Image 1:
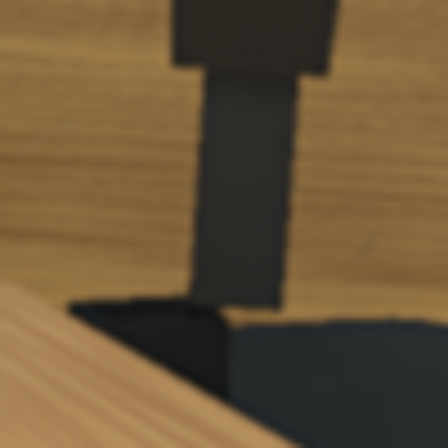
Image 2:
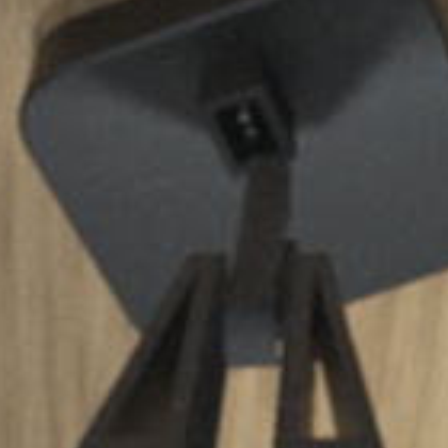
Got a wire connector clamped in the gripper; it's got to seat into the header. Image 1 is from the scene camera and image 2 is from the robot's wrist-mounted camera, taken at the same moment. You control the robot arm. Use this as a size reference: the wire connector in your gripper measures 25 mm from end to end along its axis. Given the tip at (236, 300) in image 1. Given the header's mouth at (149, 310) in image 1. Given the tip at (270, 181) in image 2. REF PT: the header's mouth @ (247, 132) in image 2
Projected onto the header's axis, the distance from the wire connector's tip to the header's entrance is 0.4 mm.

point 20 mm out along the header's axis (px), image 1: (158, 40)
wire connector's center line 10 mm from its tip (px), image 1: (245, 170)
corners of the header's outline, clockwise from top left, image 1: (88, 303), (188, 298), (210, 317), (108, 322)
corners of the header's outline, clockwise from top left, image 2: (210, 112), (255, 96), (283, 152), (238, 167)
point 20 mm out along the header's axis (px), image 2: (243, 245)
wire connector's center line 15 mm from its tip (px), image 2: (259, 270)
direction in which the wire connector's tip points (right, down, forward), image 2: [-0.01, -0.49, 0.87]
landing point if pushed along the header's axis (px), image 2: (270, 179)
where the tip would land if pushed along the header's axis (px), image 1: (236, 305)
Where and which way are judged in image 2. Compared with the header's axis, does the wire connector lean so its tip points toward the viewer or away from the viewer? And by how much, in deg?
2° toward
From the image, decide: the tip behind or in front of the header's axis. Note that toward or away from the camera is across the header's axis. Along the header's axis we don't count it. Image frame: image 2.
behind
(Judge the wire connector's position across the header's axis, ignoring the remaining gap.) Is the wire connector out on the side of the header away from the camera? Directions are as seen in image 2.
Yes
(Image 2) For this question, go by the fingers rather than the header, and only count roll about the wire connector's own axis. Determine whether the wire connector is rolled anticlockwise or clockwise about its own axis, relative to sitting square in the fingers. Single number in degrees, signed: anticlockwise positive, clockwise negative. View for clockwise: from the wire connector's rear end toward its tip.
0
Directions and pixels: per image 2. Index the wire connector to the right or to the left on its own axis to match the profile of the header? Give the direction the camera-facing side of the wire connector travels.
left
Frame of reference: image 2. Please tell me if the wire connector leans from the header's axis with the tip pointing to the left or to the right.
right
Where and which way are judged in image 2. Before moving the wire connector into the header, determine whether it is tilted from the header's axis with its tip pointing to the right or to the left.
right
